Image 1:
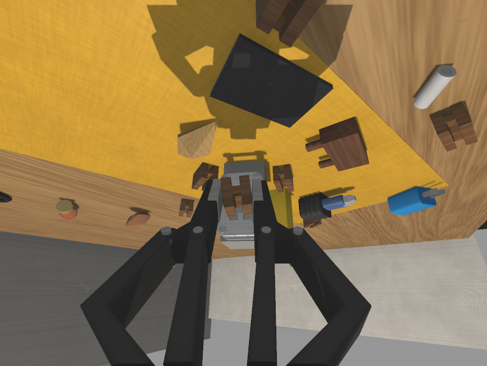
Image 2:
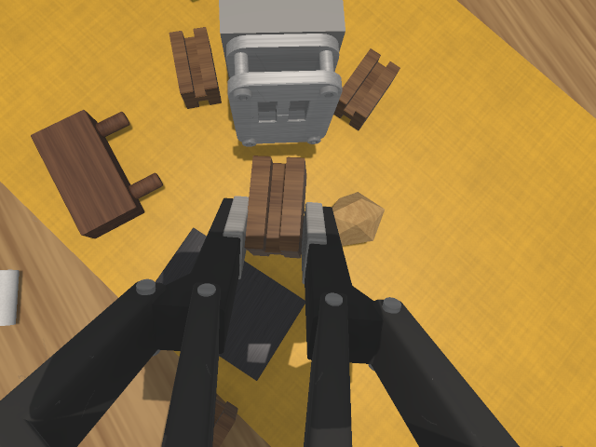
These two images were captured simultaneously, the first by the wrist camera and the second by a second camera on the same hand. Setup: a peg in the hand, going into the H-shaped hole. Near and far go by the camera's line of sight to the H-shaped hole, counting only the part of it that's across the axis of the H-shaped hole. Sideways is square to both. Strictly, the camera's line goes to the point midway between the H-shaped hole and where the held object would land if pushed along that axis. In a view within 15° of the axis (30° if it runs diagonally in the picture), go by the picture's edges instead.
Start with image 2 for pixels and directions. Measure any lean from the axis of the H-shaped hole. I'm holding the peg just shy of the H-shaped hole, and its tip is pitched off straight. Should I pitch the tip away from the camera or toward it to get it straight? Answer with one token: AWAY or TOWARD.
TOWARD
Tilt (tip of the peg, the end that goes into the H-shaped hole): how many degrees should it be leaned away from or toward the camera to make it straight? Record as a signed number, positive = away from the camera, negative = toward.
-4°
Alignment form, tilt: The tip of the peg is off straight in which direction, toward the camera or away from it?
The tip is off straight by 4° away from the camera.
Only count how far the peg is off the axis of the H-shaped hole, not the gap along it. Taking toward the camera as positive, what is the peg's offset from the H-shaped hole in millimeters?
3.6 mm
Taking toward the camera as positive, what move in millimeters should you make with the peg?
-3.6 mm
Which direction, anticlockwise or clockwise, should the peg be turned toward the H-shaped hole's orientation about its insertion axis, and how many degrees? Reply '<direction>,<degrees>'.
clockwise,7
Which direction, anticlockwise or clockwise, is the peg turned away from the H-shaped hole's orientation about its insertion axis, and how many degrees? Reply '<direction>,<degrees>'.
anticlockwise,7
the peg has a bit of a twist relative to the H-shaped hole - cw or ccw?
ccw
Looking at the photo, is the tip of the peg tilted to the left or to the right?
To the right.
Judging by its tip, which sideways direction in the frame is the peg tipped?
Right
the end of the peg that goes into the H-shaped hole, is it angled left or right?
right
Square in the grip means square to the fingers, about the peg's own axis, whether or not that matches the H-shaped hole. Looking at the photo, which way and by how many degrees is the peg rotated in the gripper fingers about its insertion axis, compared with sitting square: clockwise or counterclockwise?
counterclockwise, 7°
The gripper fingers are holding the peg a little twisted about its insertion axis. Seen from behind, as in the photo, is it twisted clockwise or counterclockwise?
Counterclockwise
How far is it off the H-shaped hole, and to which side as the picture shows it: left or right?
1.9 mm to the left
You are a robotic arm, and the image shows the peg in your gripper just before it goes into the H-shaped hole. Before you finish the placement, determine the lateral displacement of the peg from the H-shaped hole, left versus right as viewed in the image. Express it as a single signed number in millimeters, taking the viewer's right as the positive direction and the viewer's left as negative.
-1.9 mm
